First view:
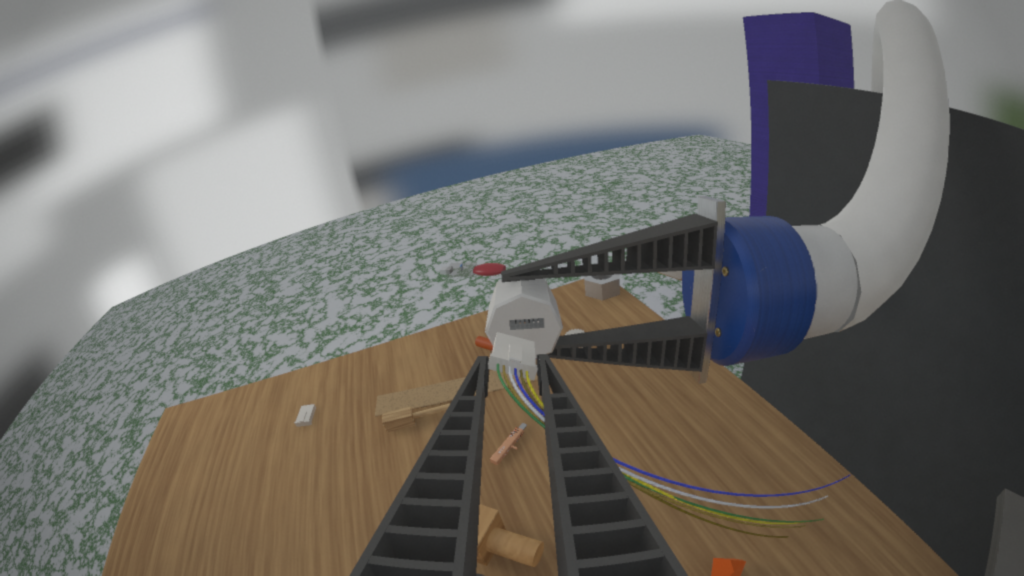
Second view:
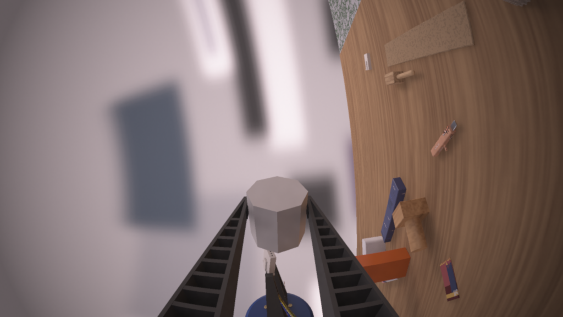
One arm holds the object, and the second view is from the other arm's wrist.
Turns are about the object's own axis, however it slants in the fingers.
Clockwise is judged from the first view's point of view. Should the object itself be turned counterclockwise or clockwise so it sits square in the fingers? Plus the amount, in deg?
counterclockwise, 17°

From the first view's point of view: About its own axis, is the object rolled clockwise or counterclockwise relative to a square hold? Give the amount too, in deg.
clockwise, 17°

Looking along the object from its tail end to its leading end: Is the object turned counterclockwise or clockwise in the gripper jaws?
clockwise

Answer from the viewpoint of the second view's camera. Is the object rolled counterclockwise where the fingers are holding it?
yes

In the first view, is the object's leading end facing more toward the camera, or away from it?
away
